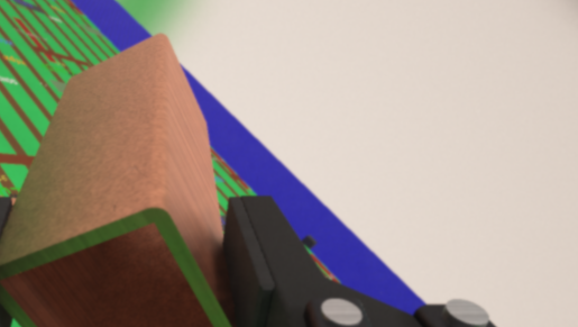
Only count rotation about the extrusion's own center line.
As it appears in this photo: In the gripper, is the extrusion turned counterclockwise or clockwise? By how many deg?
counterclockwise, 27 degrees
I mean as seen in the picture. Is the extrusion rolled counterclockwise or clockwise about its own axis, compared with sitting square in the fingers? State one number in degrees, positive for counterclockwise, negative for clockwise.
27
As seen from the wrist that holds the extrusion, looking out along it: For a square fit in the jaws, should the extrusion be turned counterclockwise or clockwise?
clockwise
